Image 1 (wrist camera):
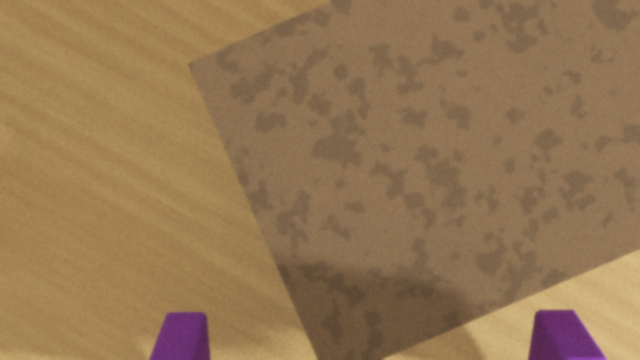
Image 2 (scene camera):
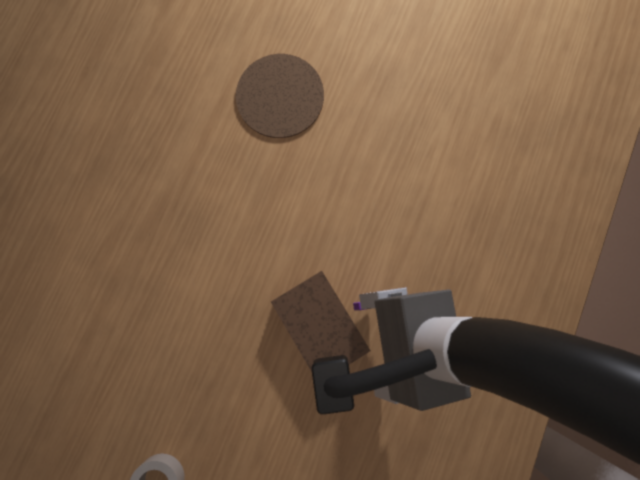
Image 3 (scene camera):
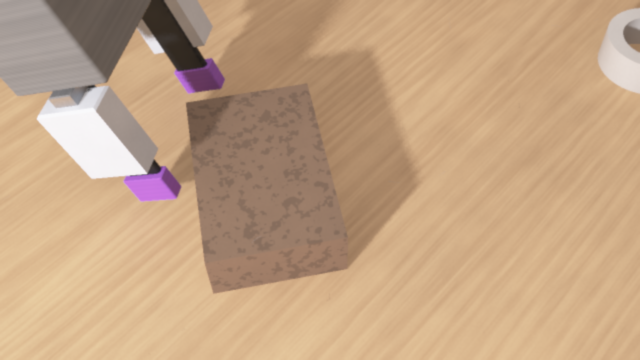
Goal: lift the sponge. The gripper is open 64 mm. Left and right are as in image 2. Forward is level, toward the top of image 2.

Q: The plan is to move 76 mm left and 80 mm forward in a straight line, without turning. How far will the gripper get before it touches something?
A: About 19 mm
